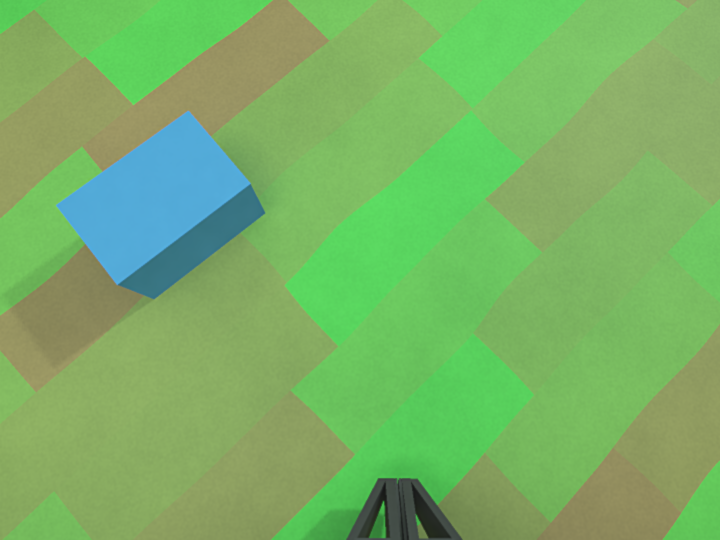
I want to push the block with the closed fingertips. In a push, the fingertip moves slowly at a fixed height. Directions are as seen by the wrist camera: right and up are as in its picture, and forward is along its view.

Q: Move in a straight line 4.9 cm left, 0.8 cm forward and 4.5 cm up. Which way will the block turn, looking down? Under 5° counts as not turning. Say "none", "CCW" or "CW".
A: CW

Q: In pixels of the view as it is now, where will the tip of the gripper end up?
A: (161, 254)

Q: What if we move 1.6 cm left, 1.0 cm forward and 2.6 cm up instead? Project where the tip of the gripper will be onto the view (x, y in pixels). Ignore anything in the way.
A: (319, 345)

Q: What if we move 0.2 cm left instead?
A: (388, 487)
